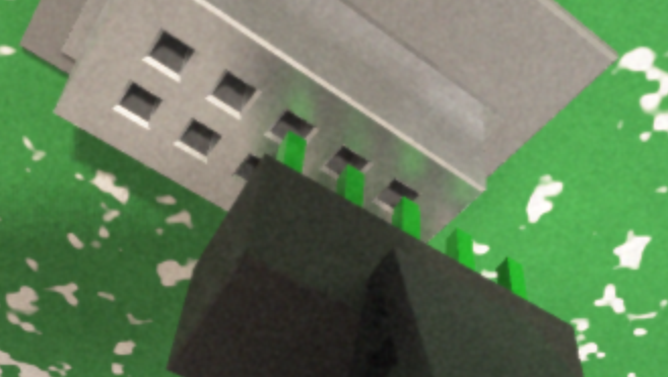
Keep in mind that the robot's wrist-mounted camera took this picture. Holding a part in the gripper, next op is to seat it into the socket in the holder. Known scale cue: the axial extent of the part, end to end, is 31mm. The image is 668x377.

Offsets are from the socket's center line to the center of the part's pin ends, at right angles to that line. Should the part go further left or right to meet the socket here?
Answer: left
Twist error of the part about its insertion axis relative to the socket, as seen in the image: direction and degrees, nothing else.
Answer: counterclockwise 4.5°
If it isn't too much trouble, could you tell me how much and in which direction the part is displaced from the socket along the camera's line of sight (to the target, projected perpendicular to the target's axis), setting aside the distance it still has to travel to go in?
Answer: 7.2 mm away from the camera
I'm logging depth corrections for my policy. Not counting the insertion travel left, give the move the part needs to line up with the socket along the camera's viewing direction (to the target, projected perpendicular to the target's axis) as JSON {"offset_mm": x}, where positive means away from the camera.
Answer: {"offset_mm": -7.2}
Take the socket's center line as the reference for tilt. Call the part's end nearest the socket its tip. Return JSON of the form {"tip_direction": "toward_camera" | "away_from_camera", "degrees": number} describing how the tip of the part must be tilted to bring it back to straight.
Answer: {"tip_direction": "toward_camera", "degrees": 8.1}
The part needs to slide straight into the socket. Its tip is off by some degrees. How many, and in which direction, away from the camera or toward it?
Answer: 8.1 degrees, away from the camera.
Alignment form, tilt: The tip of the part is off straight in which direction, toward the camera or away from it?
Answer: The tip is off straight by 8.1° away from the camera.
